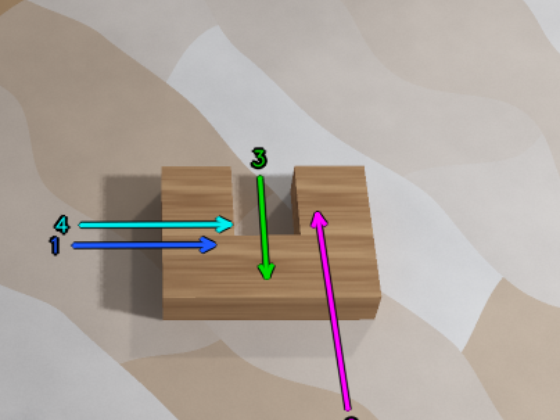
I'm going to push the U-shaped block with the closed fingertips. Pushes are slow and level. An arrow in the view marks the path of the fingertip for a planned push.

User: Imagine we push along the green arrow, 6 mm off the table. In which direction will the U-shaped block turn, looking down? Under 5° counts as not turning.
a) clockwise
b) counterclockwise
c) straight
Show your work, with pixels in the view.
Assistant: The push goes from (260, 177) to (267, 276).
In the view, it goes mostly down.
The center of mass is at (265, 247).
The push's line passes through the center of mass.
Pushing down, through the center of mass, slides it with almost no turn.
Answer: c
